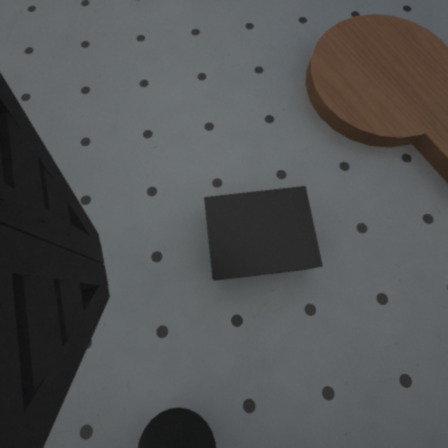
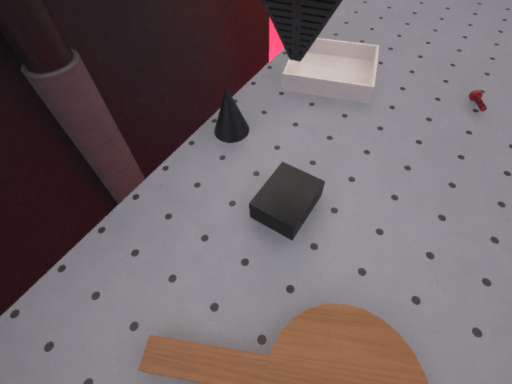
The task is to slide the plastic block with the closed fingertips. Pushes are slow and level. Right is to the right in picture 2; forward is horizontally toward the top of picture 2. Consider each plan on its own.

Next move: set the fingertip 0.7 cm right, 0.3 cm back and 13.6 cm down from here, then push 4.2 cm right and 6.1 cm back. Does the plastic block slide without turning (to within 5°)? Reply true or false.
false

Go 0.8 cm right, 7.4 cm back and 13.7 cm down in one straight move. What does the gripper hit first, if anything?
The plastic block

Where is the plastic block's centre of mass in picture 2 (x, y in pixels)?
(287, 199)
